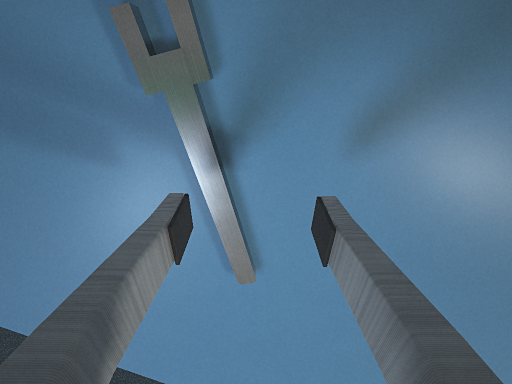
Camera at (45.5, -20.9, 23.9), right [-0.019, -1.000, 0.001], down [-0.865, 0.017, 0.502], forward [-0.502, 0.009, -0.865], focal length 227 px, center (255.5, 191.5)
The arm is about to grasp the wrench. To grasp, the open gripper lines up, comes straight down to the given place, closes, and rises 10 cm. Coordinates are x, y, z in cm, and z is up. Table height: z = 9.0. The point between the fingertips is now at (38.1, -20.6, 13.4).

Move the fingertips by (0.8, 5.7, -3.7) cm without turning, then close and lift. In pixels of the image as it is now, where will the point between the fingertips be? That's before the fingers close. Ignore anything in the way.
(169, 173)

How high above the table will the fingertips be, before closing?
0.7 cm

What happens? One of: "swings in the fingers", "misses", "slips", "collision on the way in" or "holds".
collision on the way in

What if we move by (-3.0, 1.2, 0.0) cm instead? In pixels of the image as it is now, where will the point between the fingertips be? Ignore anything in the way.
(234, 251)

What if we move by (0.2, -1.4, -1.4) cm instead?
(274, 196)

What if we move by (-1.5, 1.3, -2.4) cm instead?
(234, 210)

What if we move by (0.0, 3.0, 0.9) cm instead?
(196, 222)

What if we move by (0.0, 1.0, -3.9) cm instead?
(238, 180)

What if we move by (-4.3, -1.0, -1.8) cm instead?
(268, 246)

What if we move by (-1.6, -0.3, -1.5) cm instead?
(258, 218)

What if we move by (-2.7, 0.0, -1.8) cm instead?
(253, 228)
